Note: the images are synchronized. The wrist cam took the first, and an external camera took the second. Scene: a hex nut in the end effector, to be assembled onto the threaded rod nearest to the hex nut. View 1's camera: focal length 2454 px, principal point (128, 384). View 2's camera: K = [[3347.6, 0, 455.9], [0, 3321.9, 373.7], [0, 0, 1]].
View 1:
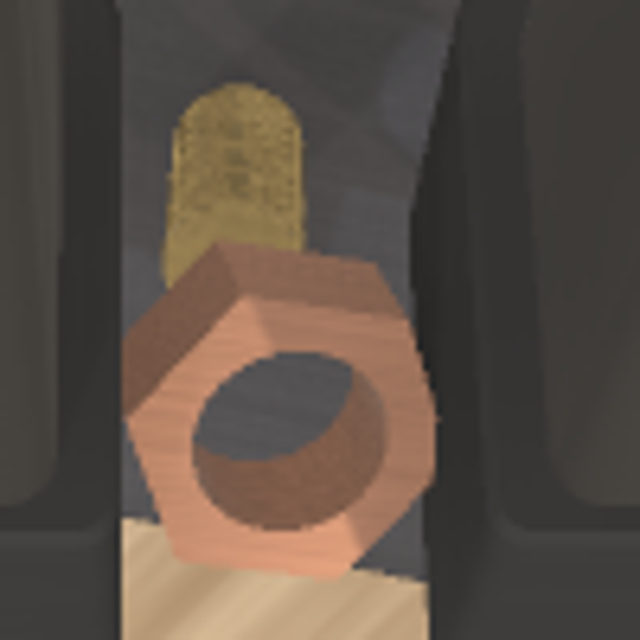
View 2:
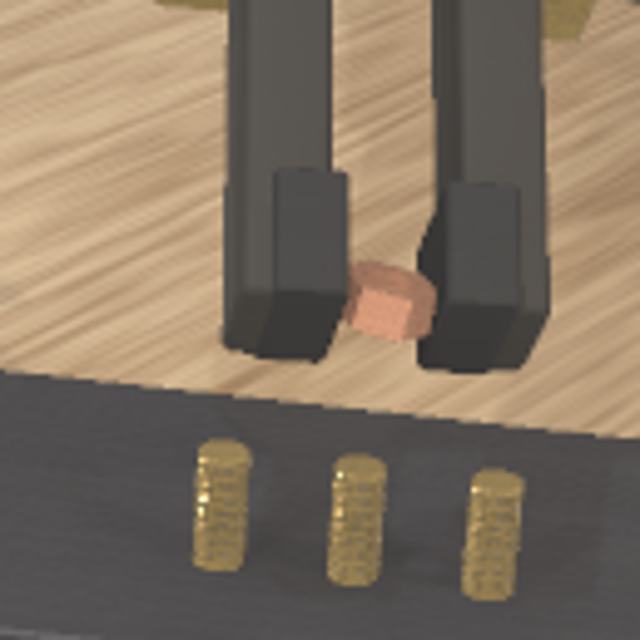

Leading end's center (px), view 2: (379, 322)

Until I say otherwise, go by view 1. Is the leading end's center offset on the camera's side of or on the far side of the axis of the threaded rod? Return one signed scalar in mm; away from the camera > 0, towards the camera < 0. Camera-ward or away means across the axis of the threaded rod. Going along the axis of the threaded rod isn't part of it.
-4

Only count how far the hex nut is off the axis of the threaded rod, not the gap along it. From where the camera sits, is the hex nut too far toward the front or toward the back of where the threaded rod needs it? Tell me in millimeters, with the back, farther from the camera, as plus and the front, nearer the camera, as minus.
-4 mm
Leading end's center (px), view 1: (260, 376)
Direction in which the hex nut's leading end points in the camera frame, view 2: [-0.28, 0.89, 0.35]
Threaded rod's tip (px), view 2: (360, 465)
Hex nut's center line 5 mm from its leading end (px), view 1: (282, 424)
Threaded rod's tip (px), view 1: (232, 268)

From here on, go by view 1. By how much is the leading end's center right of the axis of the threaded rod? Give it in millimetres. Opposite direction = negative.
2

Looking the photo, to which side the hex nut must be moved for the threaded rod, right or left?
Left
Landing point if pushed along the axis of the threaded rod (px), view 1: (265, 195)
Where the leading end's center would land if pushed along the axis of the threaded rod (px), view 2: (368, 452)
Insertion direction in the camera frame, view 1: [0.06, -0.46, 0.89]
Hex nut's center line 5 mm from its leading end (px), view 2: (388, 291)
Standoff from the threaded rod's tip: 21 mm
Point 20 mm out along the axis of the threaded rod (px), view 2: (370, 343)

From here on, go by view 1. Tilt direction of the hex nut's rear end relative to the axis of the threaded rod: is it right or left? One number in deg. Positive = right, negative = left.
12
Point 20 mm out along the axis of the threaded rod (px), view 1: (223, 443)

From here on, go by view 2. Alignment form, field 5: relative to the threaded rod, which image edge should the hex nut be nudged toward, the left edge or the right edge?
Left edge
